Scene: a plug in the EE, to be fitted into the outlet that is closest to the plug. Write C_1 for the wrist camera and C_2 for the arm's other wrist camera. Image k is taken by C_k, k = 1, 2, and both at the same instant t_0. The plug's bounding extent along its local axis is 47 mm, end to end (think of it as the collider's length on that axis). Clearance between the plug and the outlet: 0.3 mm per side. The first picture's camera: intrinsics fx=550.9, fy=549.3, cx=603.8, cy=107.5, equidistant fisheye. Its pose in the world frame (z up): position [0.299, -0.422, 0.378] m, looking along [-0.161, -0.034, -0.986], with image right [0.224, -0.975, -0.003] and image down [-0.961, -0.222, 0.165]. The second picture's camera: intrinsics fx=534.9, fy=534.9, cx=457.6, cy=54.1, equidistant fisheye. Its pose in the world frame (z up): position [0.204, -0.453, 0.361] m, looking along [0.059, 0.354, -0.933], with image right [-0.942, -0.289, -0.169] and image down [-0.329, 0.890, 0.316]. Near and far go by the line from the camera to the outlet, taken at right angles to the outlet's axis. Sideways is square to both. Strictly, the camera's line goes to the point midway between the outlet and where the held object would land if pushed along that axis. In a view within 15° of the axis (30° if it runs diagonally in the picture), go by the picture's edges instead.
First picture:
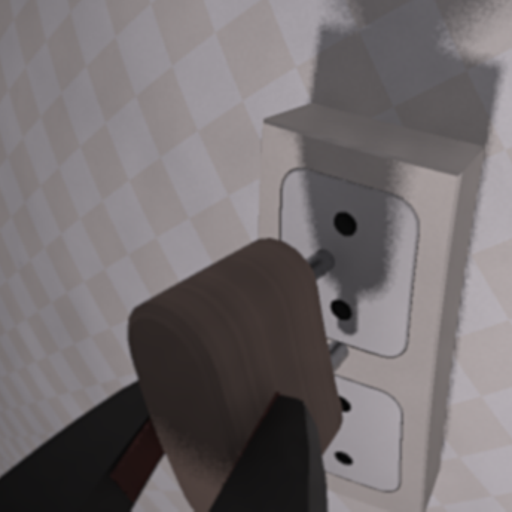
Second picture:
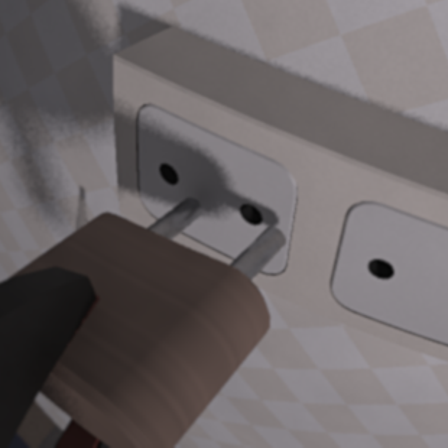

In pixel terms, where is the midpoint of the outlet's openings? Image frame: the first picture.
x=342, y=268
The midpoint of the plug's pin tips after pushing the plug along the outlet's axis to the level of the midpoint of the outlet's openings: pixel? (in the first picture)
x=337, y=299
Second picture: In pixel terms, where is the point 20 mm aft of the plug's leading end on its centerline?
x=164, y=282
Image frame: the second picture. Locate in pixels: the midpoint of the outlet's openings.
x=208, y=194
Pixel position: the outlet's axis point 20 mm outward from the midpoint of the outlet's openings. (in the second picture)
x=146, y=256
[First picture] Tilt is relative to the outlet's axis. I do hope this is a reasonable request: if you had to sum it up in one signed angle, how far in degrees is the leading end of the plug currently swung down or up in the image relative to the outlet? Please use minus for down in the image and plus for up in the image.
-2.6°
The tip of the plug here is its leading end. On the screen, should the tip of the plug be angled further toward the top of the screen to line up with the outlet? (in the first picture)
Yes
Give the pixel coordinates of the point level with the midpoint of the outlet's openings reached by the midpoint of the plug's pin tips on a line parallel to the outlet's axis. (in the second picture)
x=240, y=212
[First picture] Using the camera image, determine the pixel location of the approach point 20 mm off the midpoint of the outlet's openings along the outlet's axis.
x=291, y=320
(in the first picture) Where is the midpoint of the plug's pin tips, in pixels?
x=332, y=305
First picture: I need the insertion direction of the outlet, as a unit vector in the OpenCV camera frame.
[0.00, -0.16, 0.99]
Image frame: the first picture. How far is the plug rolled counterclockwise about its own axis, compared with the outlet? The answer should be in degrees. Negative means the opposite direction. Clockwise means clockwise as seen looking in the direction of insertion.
13.0
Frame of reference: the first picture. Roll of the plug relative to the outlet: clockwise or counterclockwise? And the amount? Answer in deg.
13.0 degrees counterclockwise
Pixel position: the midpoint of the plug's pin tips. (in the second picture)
x=234, y=220
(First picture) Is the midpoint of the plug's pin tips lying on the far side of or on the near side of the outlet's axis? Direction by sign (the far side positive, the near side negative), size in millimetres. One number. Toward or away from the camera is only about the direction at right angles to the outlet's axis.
6.5
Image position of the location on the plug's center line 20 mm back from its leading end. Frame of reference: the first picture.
x=283, y=353
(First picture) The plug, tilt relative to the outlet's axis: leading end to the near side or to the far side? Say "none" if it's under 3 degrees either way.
far side
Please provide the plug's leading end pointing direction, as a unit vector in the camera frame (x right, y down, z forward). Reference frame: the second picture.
[0.26, -0.27, 0.93]
